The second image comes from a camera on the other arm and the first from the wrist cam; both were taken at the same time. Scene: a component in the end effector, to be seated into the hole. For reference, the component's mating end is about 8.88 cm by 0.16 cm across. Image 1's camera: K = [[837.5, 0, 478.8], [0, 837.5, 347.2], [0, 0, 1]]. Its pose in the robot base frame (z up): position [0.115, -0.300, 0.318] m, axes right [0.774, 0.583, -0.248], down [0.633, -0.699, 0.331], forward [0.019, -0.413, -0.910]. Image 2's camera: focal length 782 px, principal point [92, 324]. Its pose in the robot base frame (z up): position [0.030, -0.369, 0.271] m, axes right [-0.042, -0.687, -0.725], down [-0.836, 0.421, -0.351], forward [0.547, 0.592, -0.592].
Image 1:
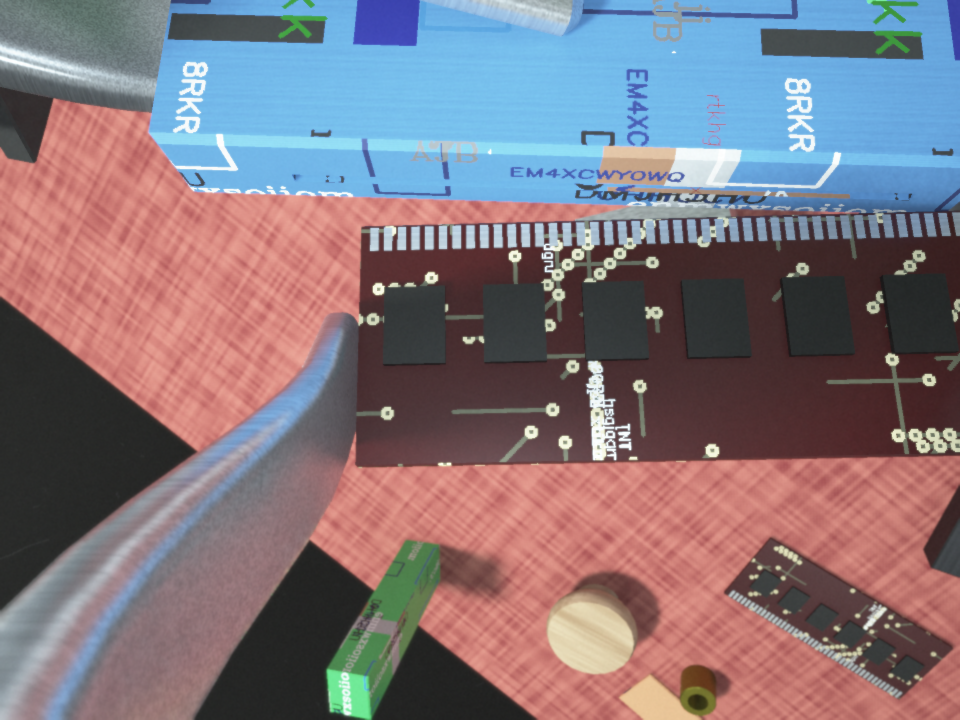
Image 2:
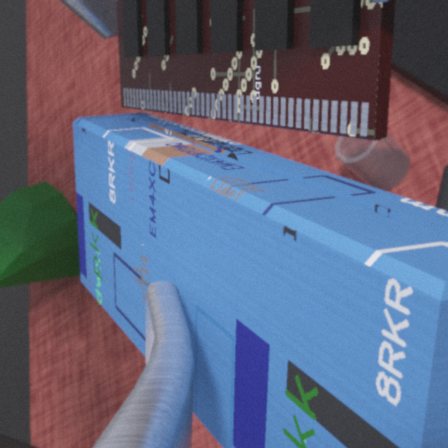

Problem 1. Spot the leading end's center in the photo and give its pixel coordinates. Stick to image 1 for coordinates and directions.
[664, 220]
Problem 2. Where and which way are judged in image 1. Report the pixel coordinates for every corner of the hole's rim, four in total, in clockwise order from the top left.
[303, 174], [903, 193], [897, 200], [306, 181]
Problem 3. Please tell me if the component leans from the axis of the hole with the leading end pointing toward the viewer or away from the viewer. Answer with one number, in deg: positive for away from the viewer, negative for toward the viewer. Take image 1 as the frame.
-1
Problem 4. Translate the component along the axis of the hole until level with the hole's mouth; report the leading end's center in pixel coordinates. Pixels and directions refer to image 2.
[211, 141]
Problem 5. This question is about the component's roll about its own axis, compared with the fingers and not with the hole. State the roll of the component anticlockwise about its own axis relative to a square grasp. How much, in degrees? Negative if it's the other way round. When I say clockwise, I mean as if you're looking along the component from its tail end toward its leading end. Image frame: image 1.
0
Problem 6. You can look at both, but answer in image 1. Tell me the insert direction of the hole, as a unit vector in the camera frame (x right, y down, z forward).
[0.04, -0.96, 0.27]
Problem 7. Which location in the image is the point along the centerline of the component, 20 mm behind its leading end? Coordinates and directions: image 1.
[675, 351]
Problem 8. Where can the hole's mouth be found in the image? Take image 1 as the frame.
[599, 187]
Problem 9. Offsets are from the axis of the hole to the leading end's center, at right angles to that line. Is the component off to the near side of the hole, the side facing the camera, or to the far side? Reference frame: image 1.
far
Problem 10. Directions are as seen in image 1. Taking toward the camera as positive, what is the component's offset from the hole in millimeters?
-4 mm
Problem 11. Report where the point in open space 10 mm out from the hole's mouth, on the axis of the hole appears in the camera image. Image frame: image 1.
[599, 251]
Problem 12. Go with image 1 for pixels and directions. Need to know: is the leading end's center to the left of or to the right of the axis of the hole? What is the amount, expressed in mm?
right, 9 mm
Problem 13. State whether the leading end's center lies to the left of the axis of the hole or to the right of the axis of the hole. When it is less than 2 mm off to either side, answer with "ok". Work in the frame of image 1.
right
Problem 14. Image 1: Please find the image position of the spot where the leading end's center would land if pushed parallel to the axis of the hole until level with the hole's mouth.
[664, 197]
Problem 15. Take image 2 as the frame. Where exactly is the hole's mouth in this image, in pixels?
[222, 151]
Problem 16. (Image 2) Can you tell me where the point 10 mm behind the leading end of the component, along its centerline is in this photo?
[211, 53]
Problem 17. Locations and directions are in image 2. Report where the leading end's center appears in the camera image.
[211, 118]
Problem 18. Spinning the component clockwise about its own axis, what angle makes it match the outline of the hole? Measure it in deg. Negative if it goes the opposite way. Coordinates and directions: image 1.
1
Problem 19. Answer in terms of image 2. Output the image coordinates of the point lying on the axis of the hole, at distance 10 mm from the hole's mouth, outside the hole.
[223, 83]
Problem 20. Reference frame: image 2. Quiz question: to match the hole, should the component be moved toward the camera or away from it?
Toward it
